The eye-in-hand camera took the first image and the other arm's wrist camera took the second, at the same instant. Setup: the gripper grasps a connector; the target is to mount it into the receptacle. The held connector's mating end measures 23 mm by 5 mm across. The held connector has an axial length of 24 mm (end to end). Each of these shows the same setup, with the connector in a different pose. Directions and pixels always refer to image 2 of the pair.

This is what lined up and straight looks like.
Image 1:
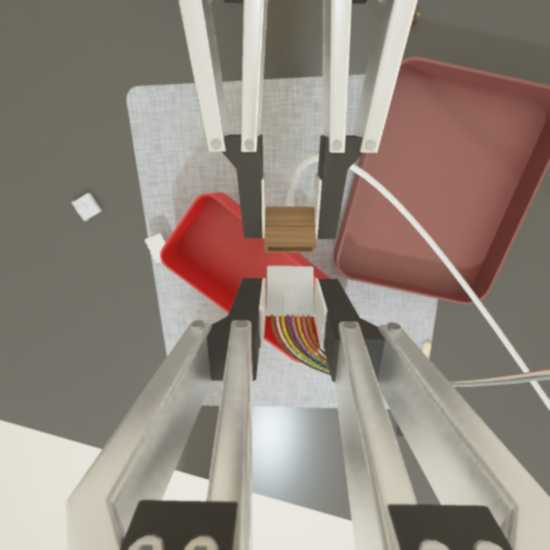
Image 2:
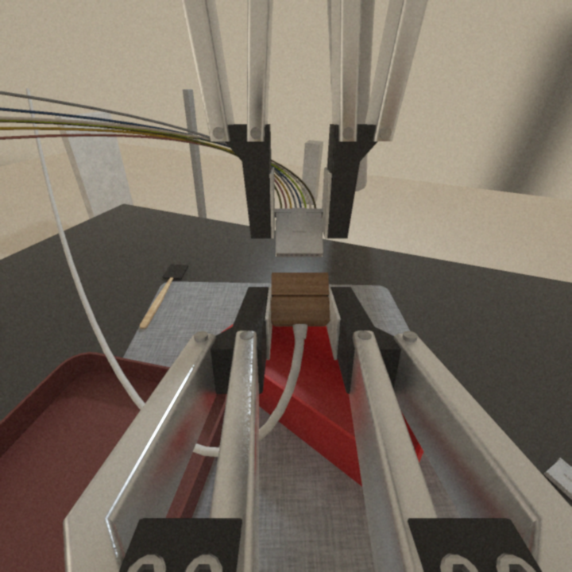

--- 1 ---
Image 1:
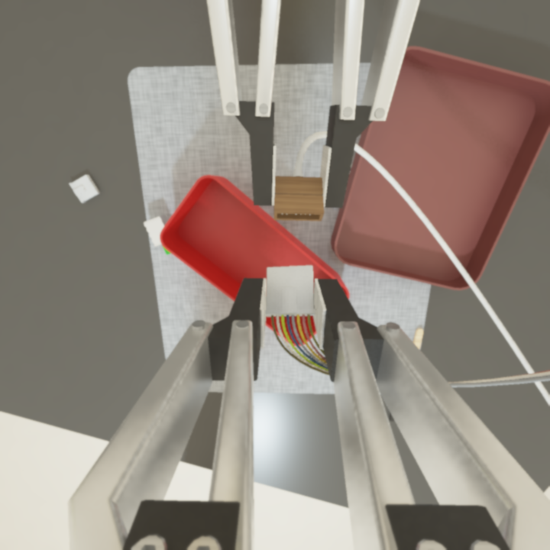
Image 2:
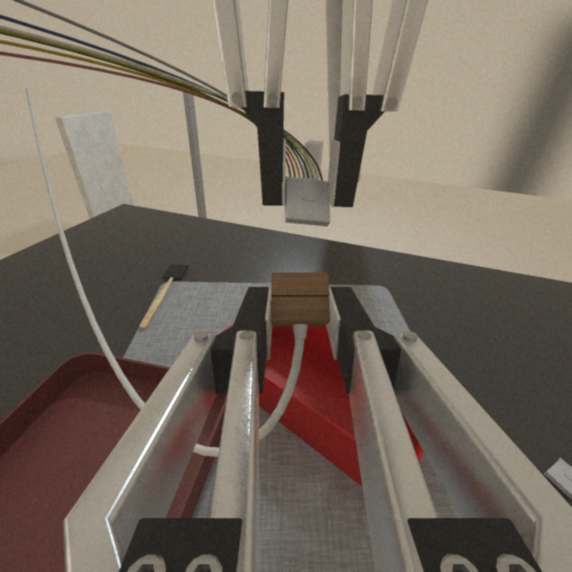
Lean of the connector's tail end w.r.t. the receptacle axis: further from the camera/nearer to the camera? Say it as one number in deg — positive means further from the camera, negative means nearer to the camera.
0

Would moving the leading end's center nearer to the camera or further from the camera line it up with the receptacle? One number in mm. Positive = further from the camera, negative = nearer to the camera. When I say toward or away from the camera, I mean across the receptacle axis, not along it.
-1.8

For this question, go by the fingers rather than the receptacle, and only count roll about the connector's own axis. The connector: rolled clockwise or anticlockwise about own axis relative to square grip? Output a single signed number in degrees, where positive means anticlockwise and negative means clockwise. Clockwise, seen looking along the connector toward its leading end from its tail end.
9

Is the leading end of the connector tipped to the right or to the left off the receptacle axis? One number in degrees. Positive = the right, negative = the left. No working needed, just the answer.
0

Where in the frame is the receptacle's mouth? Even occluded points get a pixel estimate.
x=299, y=275

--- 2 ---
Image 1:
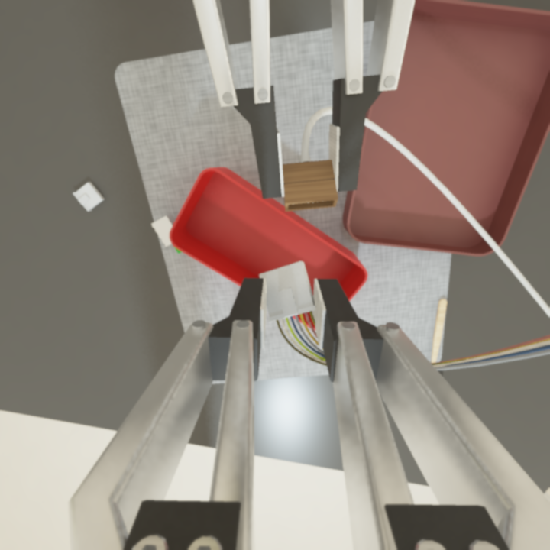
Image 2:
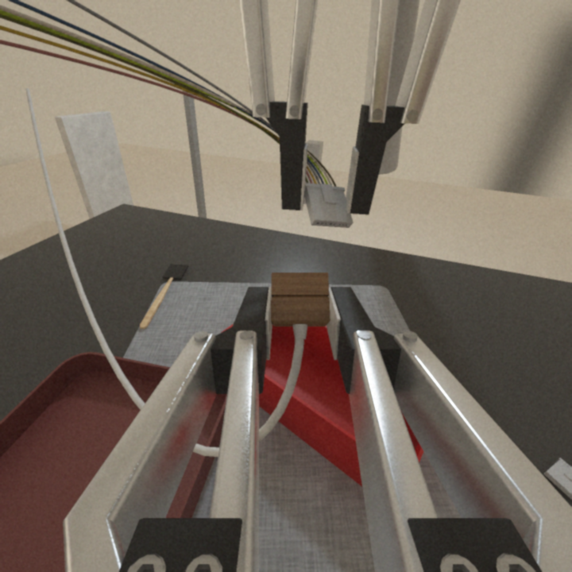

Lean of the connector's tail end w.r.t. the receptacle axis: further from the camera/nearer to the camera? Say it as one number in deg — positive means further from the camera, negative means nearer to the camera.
6

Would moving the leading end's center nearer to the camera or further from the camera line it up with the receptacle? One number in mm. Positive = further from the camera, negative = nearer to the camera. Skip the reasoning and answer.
-7.6

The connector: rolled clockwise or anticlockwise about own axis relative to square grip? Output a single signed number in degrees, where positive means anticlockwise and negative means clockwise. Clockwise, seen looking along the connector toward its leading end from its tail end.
20

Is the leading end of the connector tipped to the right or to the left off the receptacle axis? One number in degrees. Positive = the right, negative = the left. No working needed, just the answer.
10

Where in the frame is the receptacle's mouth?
x=299, y=275

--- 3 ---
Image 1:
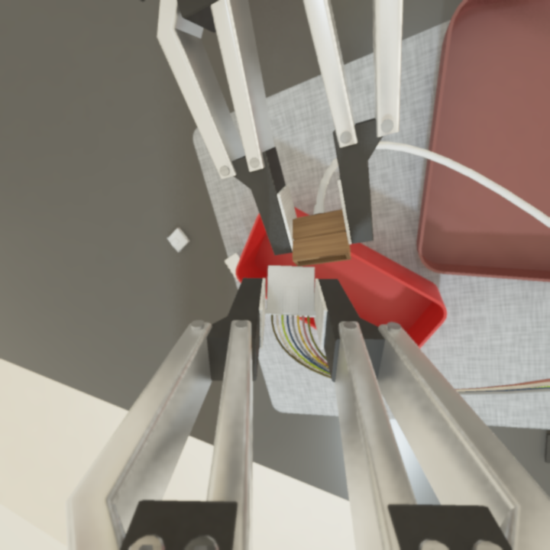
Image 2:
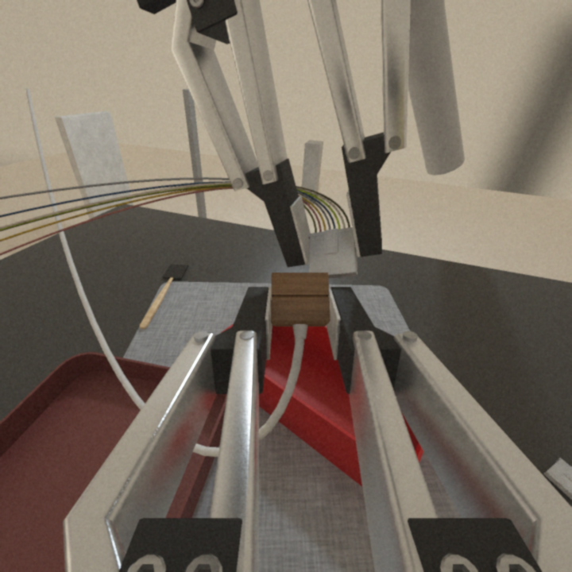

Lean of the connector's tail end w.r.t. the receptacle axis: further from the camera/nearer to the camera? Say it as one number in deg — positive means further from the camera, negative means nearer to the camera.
3

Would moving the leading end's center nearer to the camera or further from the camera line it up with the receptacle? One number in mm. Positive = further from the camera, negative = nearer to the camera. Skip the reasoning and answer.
-4.9

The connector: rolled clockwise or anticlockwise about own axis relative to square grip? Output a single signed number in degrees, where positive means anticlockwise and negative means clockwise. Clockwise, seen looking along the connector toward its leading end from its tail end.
0

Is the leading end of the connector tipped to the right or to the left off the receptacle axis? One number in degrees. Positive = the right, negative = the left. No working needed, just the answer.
-2

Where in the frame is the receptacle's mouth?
x=299, y=275

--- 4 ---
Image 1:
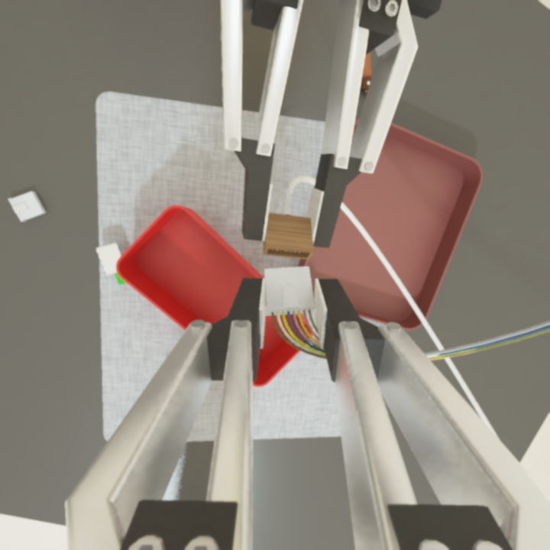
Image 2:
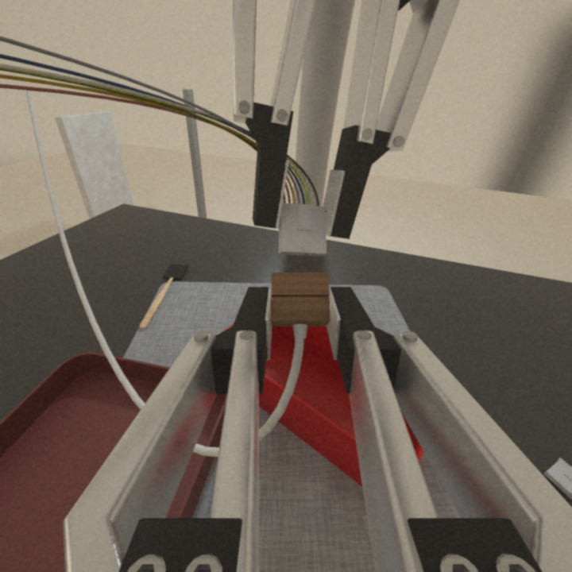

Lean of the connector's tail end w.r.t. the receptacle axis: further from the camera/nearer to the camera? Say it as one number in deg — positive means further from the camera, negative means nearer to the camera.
-8

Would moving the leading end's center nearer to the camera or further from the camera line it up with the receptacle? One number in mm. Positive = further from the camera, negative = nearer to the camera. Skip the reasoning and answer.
0.6

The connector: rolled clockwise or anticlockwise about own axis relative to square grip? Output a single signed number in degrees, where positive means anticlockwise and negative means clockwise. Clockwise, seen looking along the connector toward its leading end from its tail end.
1

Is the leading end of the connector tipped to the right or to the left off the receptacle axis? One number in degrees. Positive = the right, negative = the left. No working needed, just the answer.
0

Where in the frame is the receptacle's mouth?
x=299, y=275

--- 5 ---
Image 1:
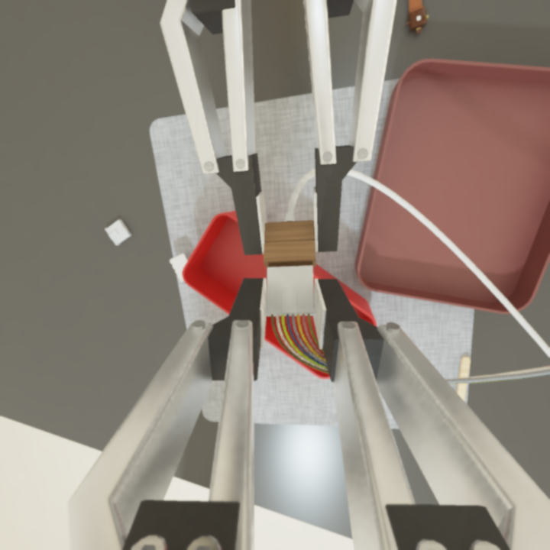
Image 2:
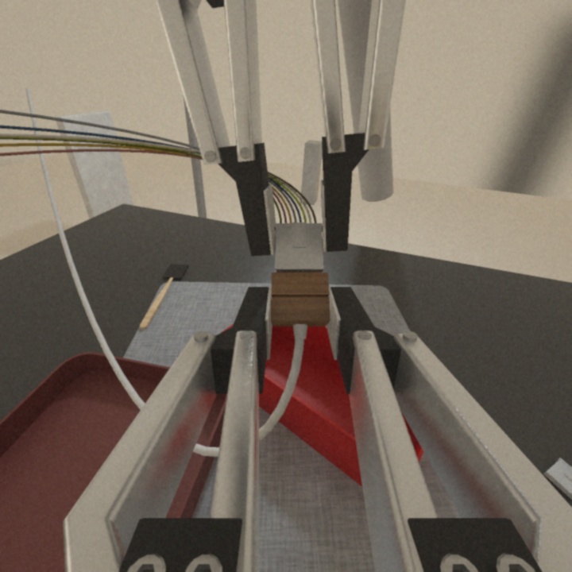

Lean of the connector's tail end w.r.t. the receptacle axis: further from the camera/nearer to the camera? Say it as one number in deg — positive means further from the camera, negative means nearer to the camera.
0

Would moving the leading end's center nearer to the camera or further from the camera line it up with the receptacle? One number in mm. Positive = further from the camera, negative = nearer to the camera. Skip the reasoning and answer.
-0.1

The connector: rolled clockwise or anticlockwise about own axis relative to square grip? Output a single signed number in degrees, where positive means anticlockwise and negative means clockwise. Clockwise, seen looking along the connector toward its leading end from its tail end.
7

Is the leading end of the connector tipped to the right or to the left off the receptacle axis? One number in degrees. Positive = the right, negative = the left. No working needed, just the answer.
0

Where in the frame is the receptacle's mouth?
x=299, y=275
